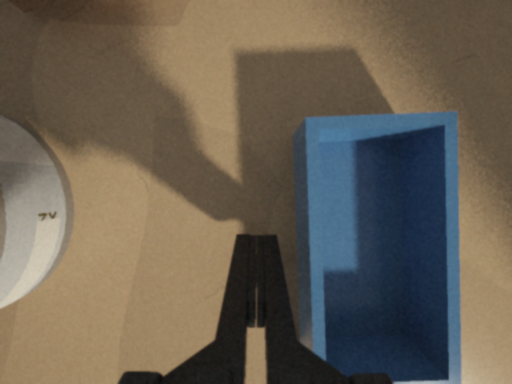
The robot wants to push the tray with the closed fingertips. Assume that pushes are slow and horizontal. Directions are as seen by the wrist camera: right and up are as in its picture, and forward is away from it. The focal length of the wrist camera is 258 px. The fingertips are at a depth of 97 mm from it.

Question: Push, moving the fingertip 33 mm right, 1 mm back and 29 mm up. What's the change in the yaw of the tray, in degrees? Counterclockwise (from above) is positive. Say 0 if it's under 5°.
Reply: -28

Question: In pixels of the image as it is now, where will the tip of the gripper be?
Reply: [346, 169]

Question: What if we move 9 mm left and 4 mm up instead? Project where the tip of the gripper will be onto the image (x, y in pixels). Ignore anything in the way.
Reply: [231, 234]
